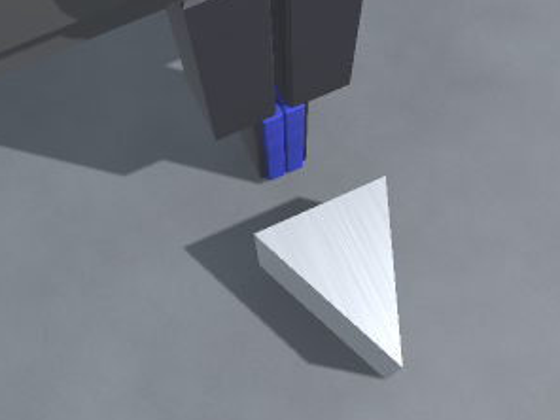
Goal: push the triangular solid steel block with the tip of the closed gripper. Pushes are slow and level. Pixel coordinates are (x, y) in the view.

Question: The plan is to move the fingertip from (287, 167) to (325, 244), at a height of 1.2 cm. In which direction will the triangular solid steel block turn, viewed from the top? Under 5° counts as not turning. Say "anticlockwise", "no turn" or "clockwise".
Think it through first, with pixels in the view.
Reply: In the view, it goes mostly down.
The center of mass is at (342, 272).
The push's line passes through the center of mass.
Pushing down, through the center of mass, slides it with almost no turn.
Answer: no turn
